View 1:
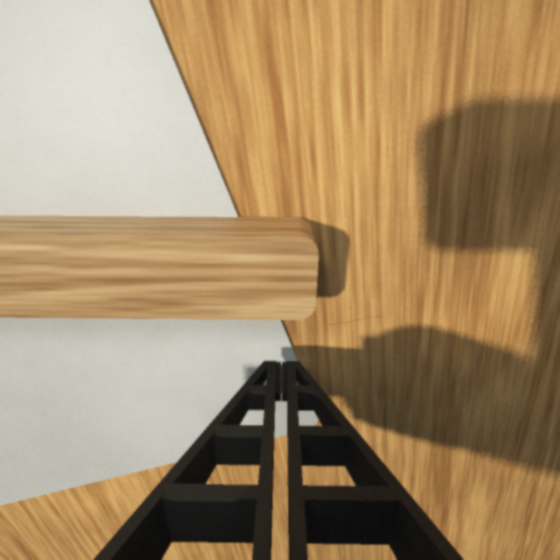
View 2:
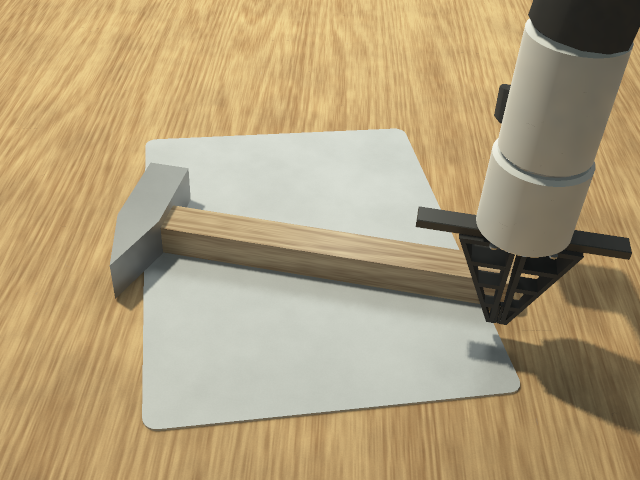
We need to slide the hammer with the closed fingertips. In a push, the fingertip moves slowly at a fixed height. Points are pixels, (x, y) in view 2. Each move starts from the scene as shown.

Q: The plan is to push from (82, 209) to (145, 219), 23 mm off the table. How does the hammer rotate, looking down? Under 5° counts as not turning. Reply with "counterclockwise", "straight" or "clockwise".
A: counterclockwise

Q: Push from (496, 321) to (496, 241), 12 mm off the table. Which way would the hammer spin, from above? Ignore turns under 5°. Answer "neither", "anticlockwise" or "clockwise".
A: anticlockwise

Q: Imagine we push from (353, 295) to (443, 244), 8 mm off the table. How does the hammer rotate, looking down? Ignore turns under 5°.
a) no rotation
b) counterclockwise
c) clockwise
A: b
